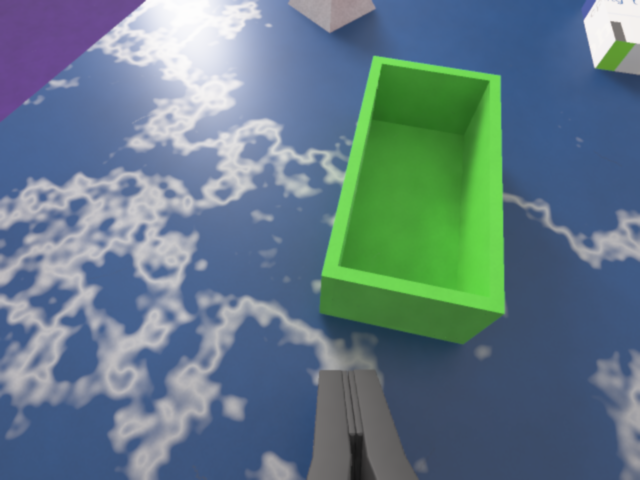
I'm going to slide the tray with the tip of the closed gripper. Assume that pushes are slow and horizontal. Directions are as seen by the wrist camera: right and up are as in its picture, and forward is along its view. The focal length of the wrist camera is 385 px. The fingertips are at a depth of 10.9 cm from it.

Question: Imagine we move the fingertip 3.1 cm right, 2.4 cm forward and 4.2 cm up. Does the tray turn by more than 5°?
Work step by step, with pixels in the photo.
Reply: The push goes from (346, 403) to (430, 253).
In the photo, it goes mostly up.
The center of mass is at (412, 193). Projected to the push's height, it's at (414, 187).
The push's line passes right of the center of mass.
Pushing up, right of the center of mass, turns it counterclockwise.
Answer: Yes
